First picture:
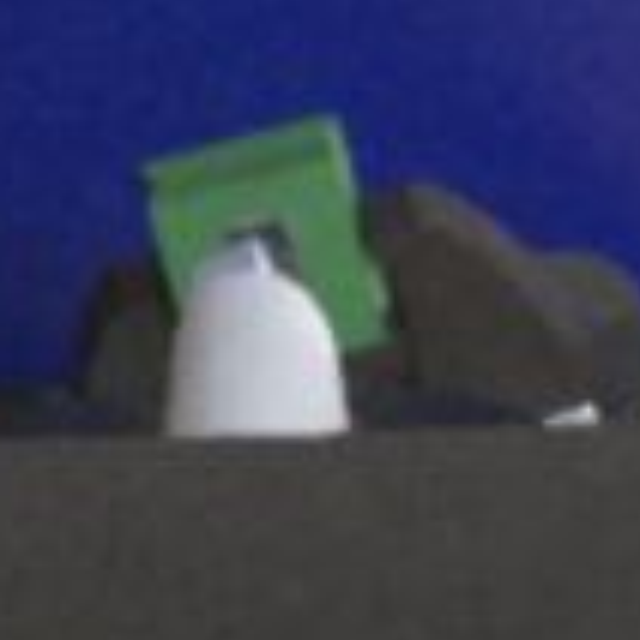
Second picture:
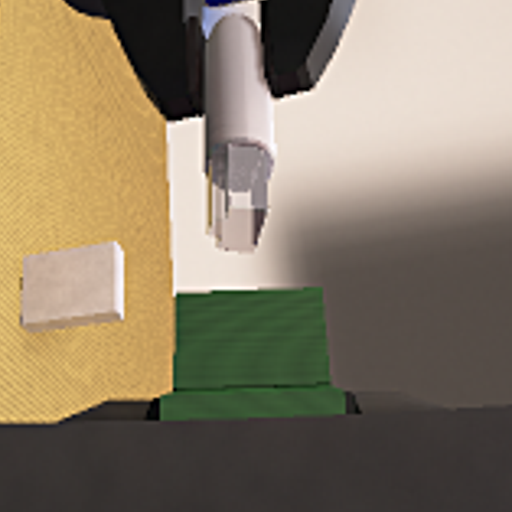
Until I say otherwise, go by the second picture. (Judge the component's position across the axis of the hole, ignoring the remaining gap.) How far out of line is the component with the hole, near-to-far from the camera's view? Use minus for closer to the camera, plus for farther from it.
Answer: +3.3 mm

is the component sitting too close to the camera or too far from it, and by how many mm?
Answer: too far from the camera, 3.3 mm

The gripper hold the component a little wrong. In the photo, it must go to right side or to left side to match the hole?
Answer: Right side

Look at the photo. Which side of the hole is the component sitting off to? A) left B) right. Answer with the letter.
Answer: A

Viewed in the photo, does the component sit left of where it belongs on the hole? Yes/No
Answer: Yes
